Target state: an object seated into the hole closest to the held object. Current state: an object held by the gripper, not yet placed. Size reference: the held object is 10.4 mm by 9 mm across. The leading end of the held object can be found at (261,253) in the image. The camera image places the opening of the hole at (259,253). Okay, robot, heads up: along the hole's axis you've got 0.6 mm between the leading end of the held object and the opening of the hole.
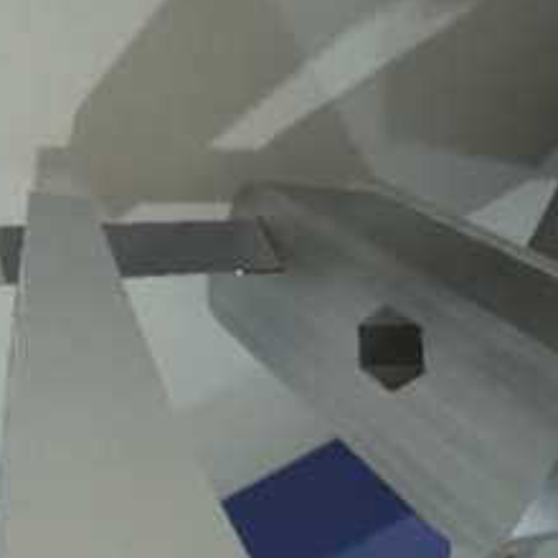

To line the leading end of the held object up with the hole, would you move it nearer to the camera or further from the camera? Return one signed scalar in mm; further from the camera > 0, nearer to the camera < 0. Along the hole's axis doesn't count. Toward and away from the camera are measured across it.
+1.1
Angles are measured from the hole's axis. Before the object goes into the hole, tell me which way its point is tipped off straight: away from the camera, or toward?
Toward
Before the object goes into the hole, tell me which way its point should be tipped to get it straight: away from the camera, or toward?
Away
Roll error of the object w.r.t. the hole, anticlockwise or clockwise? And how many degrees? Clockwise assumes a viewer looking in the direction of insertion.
0 degrees
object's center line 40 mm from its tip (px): (49,263)
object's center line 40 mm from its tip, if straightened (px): (53,242)
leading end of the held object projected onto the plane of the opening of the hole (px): (263,253)
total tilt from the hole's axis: 5 degrees
